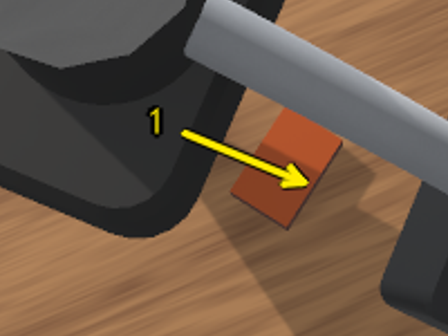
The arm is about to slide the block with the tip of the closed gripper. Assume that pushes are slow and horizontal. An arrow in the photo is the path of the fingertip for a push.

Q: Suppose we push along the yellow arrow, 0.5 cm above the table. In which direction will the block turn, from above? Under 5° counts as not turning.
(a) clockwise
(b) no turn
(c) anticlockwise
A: c
